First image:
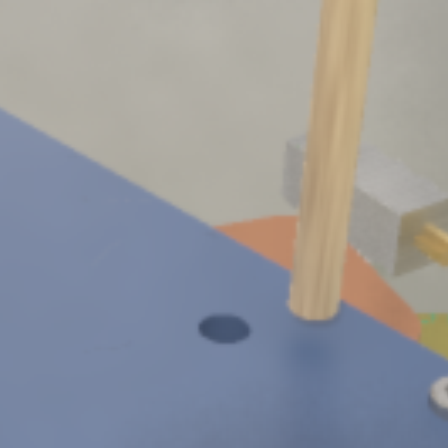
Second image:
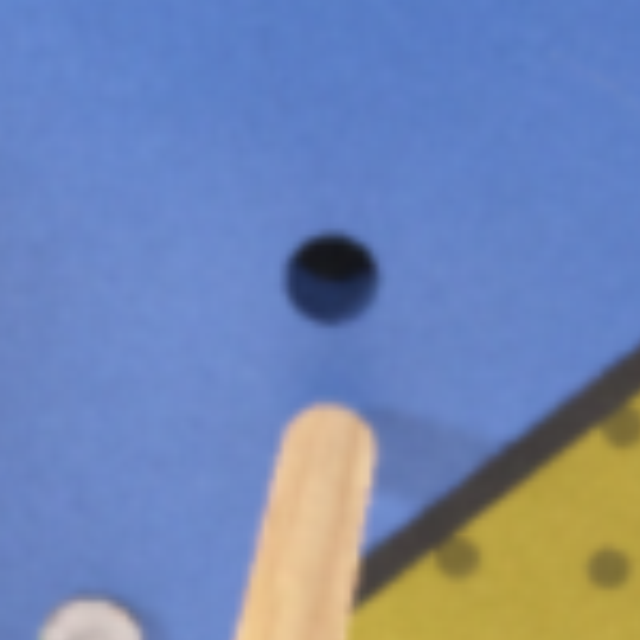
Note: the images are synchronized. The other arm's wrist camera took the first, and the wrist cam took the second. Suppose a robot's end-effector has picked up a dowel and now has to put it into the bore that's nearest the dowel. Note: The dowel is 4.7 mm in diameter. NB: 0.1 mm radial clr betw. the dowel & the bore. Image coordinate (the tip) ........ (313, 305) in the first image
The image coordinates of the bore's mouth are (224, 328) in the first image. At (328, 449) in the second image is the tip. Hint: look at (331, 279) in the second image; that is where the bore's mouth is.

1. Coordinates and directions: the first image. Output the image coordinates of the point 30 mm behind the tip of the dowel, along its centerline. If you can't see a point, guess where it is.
(347, 18)
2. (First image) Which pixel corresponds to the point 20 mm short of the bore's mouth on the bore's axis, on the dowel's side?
(239, 141)
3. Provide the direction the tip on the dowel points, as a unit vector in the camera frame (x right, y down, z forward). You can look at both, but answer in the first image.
[-0.06, 0.82, 0.56]
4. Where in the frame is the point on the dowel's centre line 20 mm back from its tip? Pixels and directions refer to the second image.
(297, 604)
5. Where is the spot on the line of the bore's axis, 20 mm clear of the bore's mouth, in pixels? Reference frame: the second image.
(318, 412)
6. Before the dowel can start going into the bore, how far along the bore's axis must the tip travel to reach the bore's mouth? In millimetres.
3 mm
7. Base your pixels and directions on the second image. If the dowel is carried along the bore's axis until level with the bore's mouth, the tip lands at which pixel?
(330, 431)
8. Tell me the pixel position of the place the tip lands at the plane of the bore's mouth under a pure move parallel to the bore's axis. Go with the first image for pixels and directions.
(310, 328)
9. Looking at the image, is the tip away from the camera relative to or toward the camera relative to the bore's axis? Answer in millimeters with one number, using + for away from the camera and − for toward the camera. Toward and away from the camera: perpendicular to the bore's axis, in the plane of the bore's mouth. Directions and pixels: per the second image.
+8
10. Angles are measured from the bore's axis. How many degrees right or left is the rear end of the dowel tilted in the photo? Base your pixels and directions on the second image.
2° left.
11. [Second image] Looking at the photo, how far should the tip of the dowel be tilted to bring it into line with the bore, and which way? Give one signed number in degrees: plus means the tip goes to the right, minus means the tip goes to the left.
-2°
